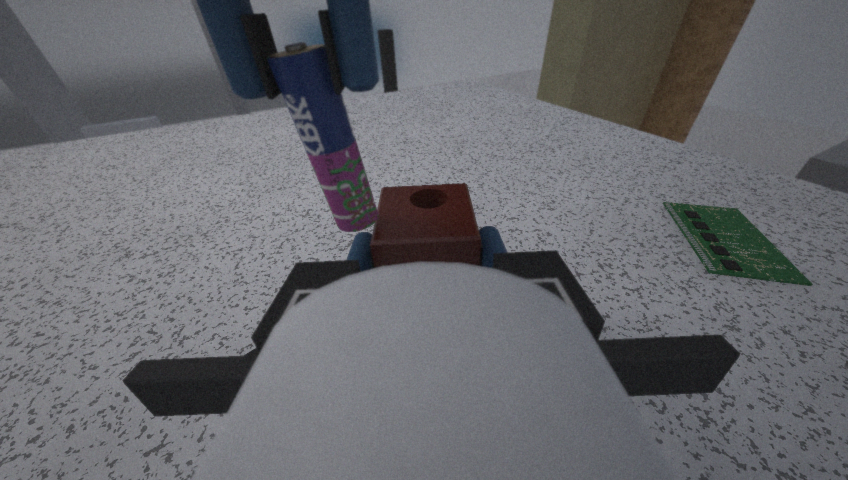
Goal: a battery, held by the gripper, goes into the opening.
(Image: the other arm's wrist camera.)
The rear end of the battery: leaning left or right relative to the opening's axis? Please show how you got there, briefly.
Tip at [358, 219]
50 mm back along its center line: [296, 50]
If it were straight, that would be at [319, 47]
The difference has a component of 22.5 px left
At about 4.31 px/mm, that's 22.5 / 4.31 = 5.2 mm
Its rear end leans asin(5.2 / 50) = 6° that way, so its tip points right
So: Left
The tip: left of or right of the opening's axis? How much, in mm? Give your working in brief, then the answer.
Tip at [358, 219], opening at [428, 198]
Gap along the axis ≈ 2.9 mm
Pushed straight in, it lands at [359, 226]
Its miss has a component of 71.9 px left
Scale that way ≈ 2.73 px/mm
Offset = 71.9 / 2.73 = 26.3 mm
So: 26.3 mm left
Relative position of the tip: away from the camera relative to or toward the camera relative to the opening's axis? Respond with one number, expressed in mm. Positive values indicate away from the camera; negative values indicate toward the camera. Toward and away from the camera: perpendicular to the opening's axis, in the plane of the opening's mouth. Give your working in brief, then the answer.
Tip at [358, 219], opening at [428, 198]
Gap along the axis ≈ 2.9 mm
Pushed straight in, it lands at [359, 226]
Its miss has a component of 20.2 px toward the camera
Scale that way ≈ 1.47 px/mm
Offset = 20.2 / 1.47 = 13.7 mm
So: -13.7
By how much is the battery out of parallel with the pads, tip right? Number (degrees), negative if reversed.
6
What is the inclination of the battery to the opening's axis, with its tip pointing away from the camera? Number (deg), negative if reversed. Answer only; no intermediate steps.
0
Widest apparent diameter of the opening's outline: 38 px
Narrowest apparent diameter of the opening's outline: 19 px
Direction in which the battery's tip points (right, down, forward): [0.15, 0.76, 0.63]
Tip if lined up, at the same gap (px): [428, 191]
